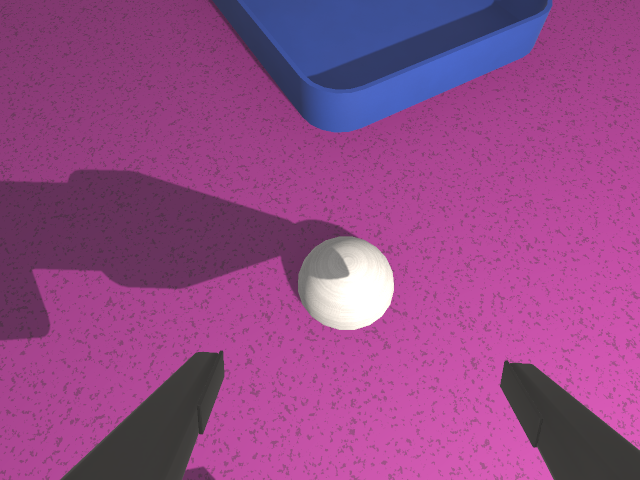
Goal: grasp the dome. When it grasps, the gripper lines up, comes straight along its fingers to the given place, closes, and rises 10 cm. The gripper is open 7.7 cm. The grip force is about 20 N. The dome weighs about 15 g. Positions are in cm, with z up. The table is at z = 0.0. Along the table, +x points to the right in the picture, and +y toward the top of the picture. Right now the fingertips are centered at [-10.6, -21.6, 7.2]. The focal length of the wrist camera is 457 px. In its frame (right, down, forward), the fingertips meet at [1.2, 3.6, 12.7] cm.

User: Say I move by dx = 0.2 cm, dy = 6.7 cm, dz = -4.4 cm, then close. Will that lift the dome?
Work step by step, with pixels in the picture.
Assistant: Open fingertips: [263, 238] and [440, 243]
Their height above the table: 2.8 cm
Way in: clear.
Between the pads: nothing. They close 0.3 cm to the side of it.
Answer: No.
